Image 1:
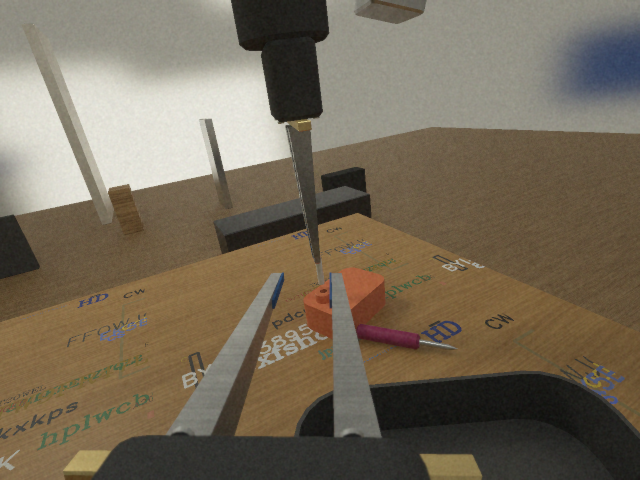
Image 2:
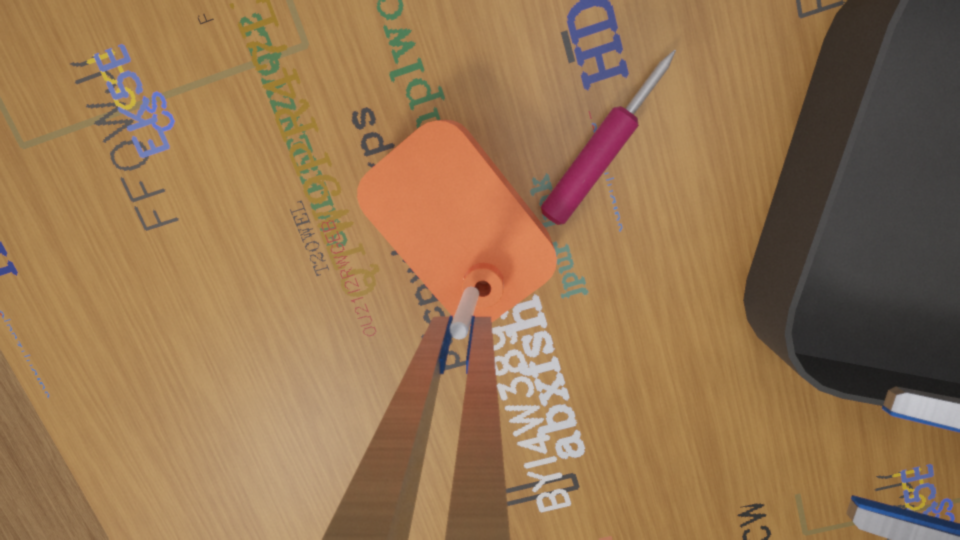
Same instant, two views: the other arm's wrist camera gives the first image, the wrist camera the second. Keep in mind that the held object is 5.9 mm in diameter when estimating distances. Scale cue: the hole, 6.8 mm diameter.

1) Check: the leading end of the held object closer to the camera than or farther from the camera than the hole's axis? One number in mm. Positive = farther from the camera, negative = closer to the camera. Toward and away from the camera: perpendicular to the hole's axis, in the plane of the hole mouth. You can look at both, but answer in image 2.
0.9
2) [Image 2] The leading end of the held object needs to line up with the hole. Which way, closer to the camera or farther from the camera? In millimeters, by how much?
closer, 0.9 mm
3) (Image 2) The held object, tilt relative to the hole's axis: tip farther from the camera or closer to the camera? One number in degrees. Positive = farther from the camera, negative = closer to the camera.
-0.5
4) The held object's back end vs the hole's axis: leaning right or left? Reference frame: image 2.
left
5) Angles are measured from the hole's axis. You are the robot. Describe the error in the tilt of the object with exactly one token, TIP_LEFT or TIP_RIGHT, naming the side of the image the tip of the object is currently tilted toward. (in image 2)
TIP_RIGHT
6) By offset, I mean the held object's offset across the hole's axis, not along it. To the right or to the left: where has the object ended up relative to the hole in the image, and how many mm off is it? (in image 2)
To the left, 4.0 mm
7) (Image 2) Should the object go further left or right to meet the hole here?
right
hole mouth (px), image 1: [323, 291]
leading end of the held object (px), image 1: [321, 283]
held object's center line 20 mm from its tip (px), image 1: [318, 264]
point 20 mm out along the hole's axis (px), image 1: [320, 272]
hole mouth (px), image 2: [482, 288]
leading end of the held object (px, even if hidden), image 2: [471, 293]
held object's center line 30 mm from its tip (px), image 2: [461, 322]
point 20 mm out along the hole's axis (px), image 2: [480, 306]
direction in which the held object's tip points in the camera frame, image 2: [0.09, -0.26, 0.96]
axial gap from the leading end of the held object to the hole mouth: 5.6 mm
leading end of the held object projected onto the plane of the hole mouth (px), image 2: [472, 289]
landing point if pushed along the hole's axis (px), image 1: [322, 288]
